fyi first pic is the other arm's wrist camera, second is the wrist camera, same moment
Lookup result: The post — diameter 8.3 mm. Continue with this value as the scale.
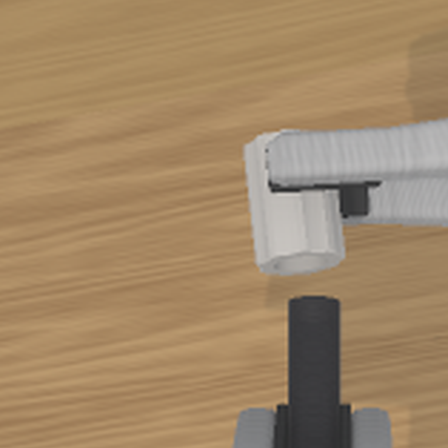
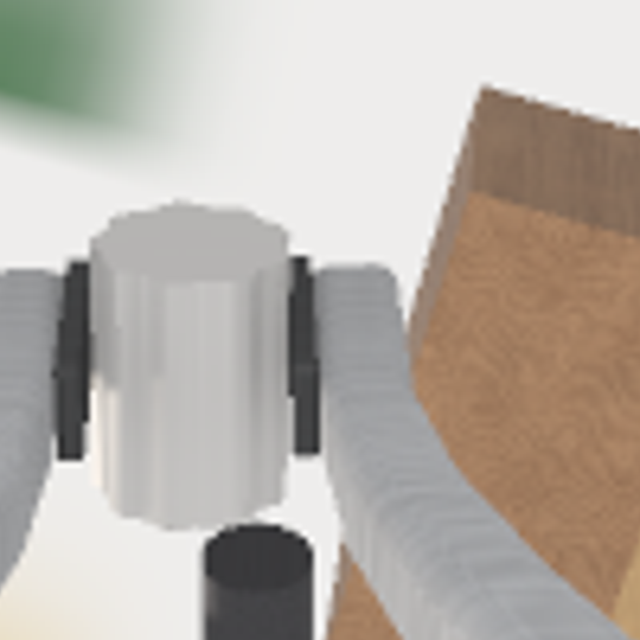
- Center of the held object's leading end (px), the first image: (301, 263)
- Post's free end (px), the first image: (314, 301)
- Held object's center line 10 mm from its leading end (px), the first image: (293, 201)
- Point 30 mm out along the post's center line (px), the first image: (314, 118)
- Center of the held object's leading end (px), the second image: (191, 484)
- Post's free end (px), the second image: (256, 557)
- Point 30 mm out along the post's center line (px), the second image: (250, 194)
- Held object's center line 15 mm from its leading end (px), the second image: (191, 295)
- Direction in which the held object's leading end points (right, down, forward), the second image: [-0.01, 0.90, 0.43]
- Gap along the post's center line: 5 mm
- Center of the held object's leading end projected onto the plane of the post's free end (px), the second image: (192, 538)
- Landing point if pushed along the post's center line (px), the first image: (301, 294)
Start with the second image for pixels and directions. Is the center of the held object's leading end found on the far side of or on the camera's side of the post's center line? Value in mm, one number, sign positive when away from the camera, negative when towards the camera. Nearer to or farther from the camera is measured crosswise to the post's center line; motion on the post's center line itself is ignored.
2
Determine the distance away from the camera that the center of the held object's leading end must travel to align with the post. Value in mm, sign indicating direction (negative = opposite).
-2
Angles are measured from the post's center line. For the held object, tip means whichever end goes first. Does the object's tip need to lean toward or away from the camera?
It needs to lean away from the camera.
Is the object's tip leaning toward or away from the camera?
It's leaning toward the camera.
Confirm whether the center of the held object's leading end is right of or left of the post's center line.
Left
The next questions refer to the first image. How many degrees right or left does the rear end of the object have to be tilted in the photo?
7° right.
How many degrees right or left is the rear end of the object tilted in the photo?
7° left.
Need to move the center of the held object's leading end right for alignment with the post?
Yes
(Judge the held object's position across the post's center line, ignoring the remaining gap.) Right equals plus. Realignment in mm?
2 mm
